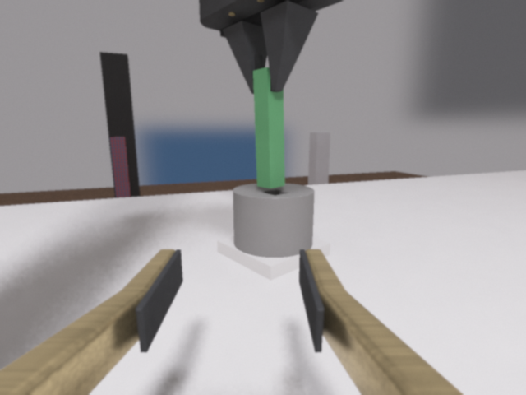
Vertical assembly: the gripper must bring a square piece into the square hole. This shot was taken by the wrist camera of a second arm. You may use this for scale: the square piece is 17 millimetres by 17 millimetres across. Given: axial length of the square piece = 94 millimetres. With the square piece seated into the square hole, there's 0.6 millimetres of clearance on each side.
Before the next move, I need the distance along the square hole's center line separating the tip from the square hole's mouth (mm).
4.8 mm

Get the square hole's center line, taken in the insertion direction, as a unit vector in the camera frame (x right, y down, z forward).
[0.00, 0.98, 0.21]

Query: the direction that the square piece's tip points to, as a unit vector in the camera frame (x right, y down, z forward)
[0.03, 0.97, 0.23]

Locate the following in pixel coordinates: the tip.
(271, 185)

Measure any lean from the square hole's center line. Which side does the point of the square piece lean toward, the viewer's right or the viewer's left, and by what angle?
The viewer's right, 2°

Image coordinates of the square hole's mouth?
(275, 192)

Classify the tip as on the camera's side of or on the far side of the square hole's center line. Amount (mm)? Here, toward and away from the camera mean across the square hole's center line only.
Hard to tell from this view: somewhere between 0.0 mm and 18.0 mm to the far side. A closer look or another angle would help.

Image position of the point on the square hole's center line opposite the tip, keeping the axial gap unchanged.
(275, 186)

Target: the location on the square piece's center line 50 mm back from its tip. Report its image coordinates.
(269, 126)

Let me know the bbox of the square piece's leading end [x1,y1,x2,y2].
[257, 183, 284, 188]
